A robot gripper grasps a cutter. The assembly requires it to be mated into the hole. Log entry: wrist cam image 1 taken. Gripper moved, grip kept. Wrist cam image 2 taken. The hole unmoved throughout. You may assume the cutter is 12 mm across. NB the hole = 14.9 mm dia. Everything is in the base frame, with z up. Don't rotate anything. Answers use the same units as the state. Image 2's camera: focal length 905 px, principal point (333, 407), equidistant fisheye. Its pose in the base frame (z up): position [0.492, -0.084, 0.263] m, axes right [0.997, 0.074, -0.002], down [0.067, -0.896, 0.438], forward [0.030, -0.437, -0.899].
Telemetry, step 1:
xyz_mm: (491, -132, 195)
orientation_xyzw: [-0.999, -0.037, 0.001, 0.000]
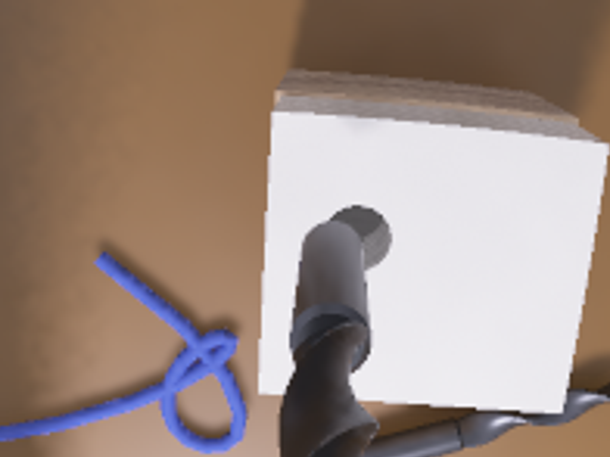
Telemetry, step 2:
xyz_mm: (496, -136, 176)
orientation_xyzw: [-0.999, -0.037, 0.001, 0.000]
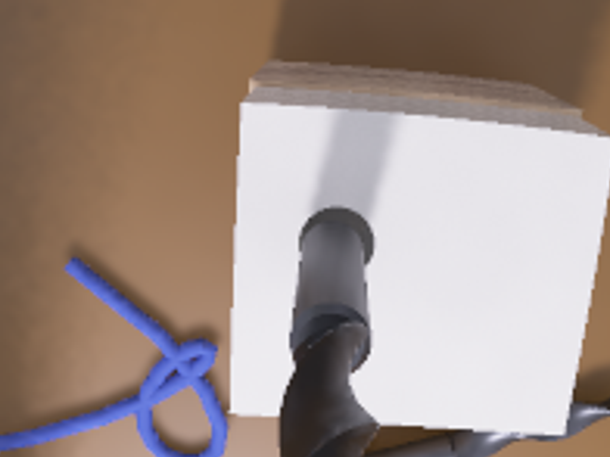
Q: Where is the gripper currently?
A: (496, -136, 176)
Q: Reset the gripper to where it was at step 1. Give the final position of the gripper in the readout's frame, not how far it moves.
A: (491, -132, 195)
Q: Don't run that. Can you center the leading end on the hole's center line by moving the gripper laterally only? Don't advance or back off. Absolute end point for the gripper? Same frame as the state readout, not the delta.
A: (497, -135, 176)
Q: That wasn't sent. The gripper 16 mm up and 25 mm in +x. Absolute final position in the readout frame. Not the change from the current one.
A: (521, -136, 192)
